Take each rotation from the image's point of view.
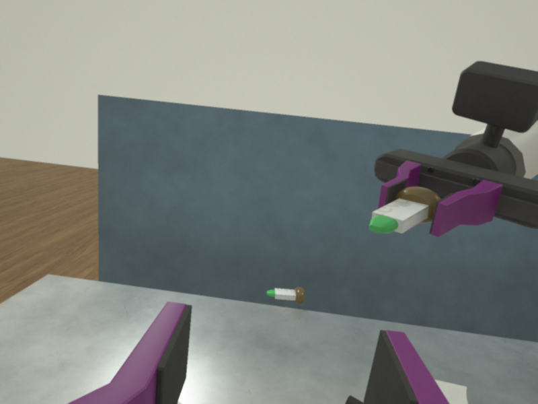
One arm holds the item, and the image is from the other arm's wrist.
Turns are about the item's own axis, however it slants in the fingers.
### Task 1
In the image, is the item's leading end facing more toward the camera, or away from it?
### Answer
toward
